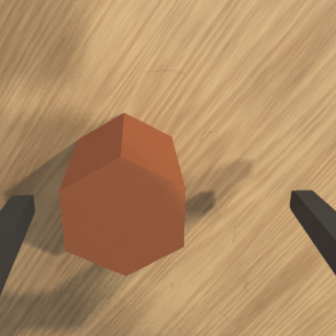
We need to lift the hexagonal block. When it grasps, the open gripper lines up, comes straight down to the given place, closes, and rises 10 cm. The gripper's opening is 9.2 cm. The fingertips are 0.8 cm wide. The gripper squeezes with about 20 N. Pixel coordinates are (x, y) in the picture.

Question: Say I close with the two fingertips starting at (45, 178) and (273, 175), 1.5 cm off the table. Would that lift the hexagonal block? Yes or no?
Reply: Yes
